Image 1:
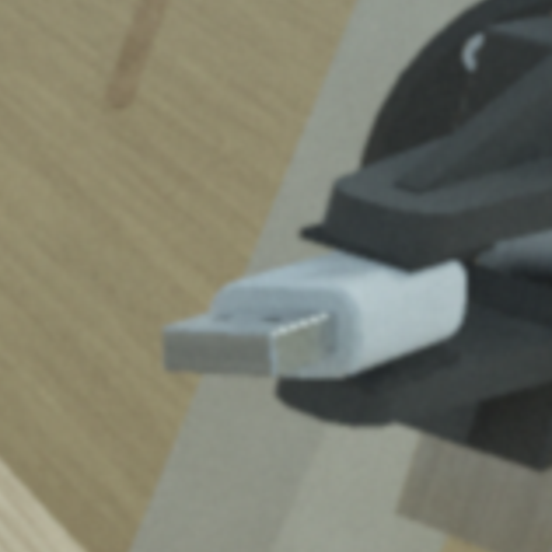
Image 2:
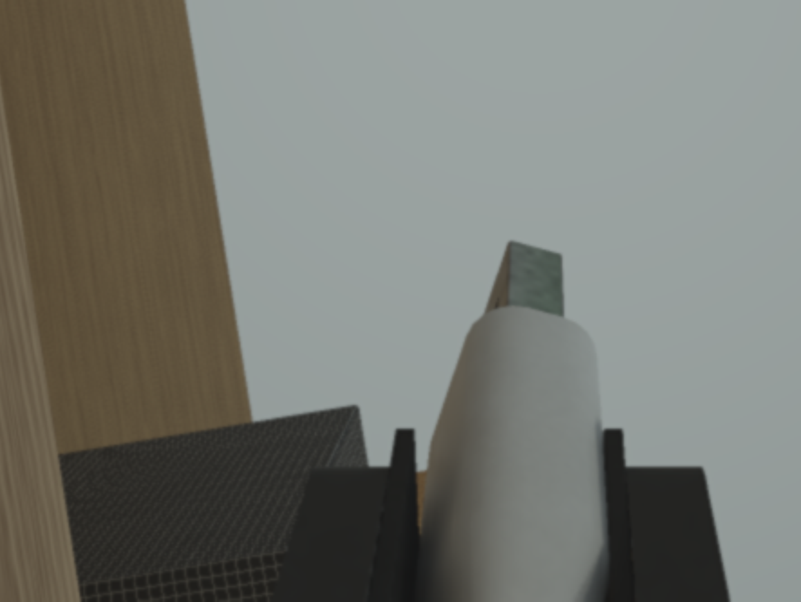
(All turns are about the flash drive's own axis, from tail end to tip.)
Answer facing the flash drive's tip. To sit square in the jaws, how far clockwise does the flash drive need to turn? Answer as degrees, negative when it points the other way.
17.6

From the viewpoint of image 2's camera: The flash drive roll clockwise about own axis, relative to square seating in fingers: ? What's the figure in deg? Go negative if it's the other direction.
17.6

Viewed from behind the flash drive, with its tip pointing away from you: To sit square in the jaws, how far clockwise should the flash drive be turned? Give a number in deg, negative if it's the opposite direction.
-17.6
